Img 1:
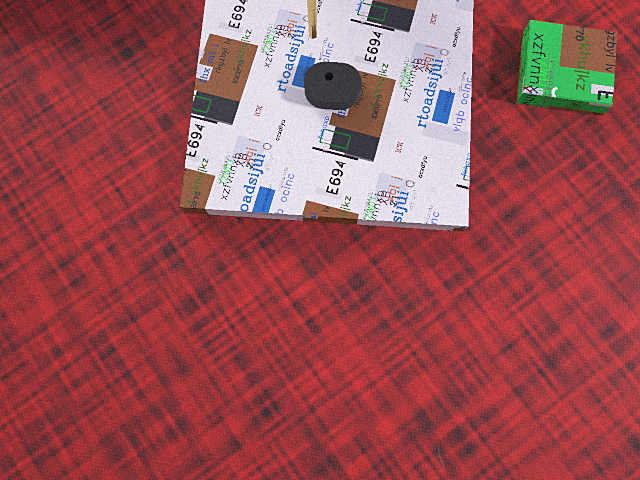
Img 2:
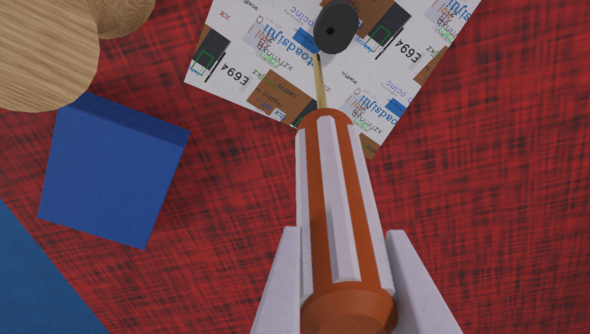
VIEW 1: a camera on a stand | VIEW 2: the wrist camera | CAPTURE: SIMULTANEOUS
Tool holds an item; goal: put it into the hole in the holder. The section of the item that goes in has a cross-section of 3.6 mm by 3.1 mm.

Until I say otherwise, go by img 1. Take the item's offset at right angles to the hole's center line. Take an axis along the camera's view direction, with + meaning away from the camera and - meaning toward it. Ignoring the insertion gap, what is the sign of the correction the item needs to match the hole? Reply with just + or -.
-
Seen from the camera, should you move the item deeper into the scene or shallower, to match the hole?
Shallower
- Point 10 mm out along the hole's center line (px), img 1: (328, 65)
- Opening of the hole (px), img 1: (328, 76)
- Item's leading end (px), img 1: (313, 35)
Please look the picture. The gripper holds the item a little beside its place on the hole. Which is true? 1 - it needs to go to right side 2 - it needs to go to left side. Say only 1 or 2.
1
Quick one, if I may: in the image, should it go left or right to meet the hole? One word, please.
right
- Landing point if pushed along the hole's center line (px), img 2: (313, 38)
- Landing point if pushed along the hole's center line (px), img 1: (314, 64)
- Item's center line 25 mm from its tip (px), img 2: (318, 78)
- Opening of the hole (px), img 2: (330, 31)
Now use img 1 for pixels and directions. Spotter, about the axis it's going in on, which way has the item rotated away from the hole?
Counterclockwise
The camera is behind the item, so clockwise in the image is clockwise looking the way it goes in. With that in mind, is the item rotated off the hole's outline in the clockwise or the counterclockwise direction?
It's rotated off in the counterclockwise direction.
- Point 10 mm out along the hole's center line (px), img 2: (331, 37)
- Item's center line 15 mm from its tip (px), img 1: (312, 14)
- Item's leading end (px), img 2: (316, 56)
